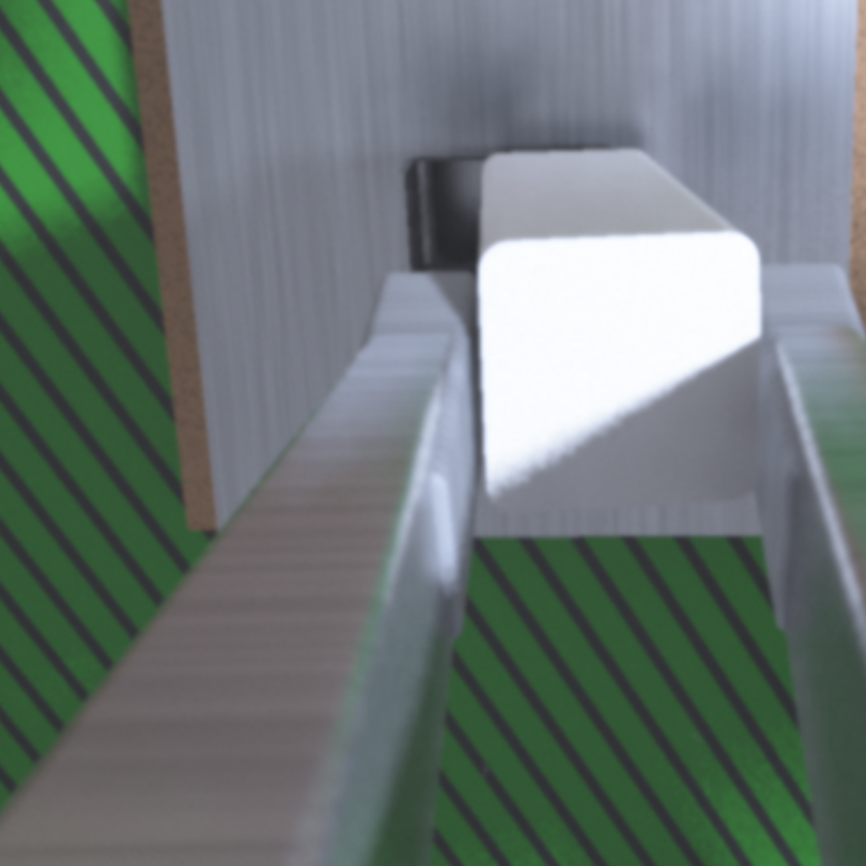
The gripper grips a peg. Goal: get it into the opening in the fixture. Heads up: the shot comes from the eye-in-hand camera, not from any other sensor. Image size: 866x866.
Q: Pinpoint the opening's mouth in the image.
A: (485, 238)
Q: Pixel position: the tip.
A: (568, 234)
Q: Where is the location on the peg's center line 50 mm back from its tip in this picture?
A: (599, 312)
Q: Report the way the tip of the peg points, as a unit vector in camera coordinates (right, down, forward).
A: [-0.10, -0.12, 0.99]
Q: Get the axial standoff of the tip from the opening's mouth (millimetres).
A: 12 mm
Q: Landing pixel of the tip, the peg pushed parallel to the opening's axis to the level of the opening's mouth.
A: (572, 211)
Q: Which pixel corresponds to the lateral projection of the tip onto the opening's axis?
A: (475, 262)
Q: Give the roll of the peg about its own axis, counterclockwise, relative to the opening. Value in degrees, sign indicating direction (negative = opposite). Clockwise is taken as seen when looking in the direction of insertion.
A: 0
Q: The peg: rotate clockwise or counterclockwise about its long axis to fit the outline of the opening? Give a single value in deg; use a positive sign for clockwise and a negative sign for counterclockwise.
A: 0
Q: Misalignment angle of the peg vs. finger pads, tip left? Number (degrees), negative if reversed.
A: 6
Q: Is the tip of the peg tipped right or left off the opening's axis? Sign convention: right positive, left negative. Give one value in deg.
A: -5
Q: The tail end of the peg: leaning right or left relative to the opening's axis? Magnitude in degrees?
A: Right, 5°
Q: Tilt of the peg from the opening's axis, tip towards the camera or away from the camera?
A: Away
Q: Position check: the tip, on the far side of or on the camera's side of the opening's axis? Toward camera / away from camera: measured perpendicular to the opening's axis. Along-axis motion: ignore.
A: Camera's side
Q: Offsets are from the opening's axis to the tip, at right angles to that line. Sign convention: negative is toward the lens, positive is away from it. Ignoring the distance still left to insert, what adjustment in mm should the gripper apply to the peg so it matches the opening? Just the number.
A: 9
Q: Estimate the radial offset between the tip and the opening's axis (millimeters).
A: 15 mm
